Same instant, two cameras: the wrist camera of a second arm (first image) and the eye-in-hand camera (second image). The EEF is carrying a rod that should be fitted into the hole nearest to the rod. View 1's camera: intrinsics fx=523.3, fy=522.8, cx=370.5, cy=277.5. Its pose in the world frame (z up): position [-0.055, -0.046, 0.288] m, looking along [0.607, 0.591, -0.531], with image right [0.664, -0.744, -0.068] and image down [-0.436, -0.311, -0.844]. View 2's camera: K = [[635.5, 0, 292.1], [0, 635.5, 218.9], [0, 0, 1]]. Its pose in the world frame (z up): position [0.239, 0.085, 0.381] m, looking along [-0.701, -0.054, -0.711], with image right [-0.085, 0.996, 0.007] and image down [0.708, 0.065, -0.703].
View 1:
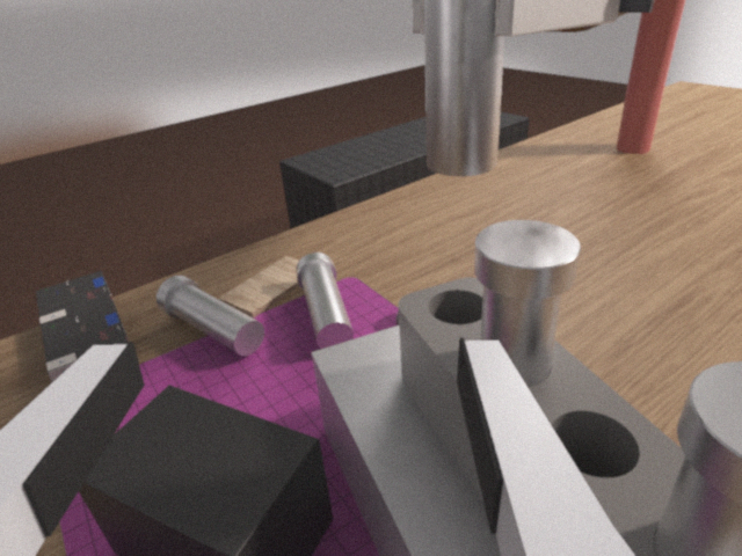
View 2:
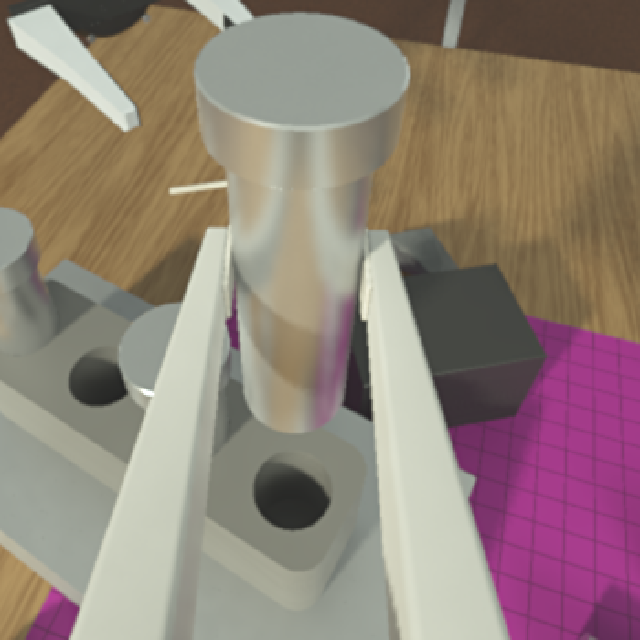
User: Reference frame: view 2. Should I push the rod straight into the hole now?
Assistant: Yes. It's lined up and straight, so push it straight in.
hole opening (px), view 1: (458, 306)
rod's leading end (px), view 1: (461, 163)
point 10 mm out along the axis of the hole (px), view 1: (458, 290)
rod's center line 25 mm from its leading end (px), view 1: (462, 106)
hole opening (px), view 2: (292, 488)
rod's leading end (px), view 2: (294, 386)
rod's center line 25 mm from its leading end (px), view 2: (295, 340)
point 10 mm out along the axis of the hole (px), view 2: (292, 478)
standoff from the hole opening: 79 mm
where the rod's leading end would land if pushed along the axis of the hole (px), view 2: (292, 488)
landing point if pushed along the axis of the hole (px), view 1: (458, 306)
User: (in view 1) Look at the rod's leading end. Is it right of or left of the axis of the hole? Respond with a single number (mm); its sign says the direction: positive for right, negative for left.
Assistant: 0
